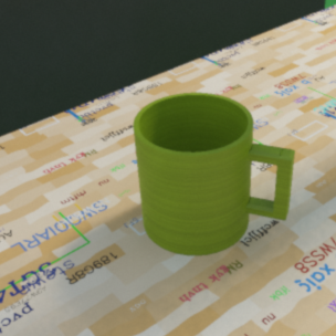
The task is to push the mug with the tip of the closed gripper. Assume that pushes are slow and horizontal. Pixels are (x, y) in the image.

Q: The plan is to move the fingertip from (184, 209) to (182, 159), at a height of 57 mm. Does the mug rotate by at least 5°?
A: Yes.
